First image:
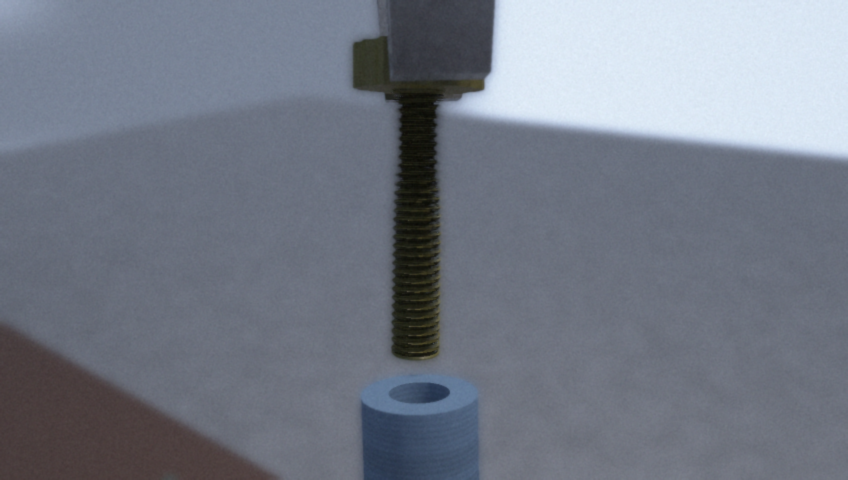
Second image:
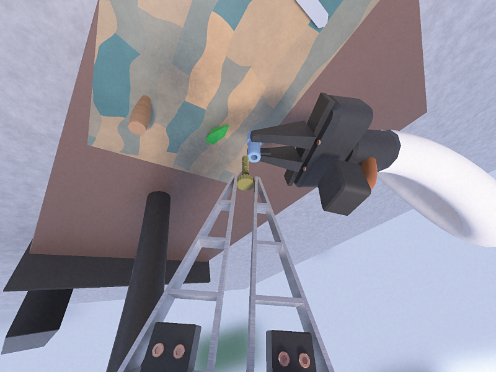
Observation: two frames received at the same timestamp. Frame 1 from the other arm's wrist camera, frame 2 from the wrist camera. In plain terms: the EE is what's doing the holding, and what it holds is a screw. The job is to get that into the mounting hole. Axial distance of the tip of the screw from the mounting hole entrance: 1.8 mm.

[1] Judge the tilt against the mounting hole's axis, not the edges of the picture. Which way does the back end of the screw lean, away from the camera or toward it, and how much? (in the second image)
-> Toward the camera, 2 degrees.
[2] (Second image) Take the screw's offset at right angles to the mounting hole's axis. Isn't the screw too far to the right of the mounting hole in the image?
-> No
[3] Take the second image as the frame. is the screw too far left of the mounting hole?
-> yes
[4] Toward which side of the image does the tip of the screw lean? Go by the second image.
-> Left
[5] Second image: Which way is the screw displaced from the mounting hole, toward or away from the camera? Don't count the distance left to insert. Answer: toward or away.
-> toward
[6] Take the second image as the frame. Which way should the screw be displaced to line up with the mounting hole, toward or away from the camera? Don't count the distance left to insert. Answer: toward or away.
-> away
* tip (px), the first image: (415, 353)
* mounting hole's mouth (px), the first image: (419, 392)
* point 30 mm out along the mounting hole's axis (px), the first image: (412, 96)
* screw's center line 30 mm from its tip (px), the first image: (418, 87)
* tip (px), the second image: (245, 157)
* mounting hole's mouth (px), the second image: (254, 157)
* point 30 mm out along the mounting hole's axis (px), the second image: (253, 180)
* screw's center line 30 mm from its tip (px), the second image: (245, 180)
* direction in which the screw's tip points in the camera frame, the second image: [-0.02, -0.73, 0.68]
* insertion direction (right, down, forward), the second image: [0.03, -0.75, 0.66]
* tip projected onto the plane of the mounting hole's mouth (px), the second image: (245, 156)
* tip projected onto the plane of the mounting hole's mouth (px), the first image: (415, 368)
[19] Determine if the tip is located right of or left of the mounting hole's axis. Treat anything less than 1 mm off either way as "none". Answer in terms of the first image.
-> none
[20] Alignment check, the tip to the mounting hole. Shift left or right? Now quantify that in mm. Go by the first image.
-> right, 0.3 mm
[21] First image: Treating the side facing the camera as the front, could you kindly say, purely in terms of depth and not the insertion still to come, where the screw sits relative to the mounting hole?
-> Behind it
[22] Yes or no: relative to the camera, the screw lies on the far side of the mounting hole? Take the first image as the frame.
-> Yes
